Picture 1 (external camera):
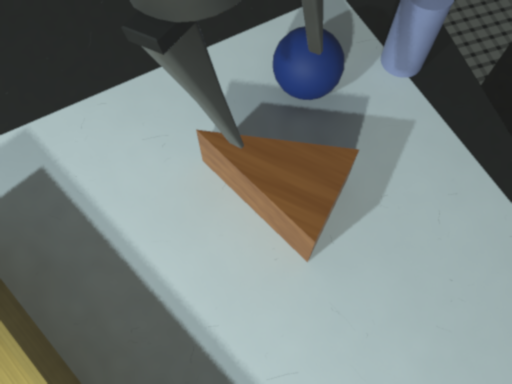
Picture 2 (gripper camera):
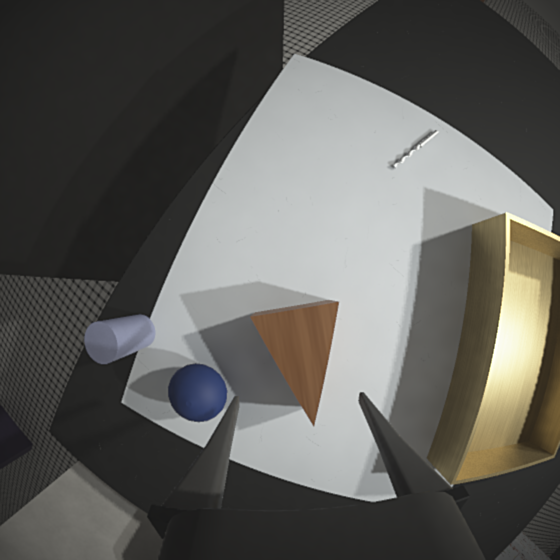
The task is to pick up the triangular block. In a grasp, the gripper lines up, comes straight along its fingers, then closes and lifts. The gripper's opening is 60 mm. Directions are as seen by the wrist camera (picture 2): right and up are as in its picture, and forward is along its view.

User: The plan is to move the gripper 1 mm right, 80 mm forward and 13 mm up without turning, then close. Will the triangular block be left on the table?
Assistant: No.

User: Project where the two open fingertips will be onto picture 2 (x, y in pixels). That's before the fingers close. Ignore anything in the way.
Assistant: (254, 341) and (333, 340)

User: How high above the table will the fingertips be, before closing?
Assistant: 12 mm

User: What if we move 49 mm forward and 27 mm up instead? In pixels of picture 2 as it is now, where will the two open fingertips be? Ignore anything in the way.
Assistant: (248, 331) and (340, 329)

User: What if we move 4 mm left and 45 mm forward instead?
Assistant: (242, 372) and (334, 370)

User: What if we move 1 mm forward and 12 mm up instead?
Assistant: (238, 377) and (360, 373)
